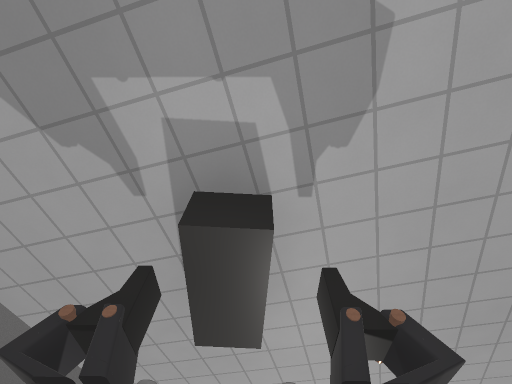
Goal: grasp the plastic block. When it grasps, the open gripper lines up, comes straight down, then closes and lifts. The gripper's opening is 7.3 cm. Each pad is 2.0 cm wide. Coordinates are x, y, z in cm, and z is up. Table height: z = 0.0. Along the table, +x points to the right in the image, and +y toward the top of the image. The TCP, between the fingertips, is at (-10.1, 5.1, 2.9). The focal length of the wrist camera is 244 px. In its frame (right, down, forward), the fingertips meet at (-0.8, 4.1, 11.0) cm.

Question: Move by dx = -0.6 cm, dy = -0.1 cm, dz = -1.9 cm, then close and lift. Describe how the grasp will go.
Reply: It's held firmly, and lifts cleanly.

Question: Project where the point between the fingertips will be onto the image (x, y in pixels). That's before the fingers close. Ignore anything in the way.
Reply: (230, 253)

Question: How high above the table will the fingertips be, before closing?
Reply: 1.0 cm
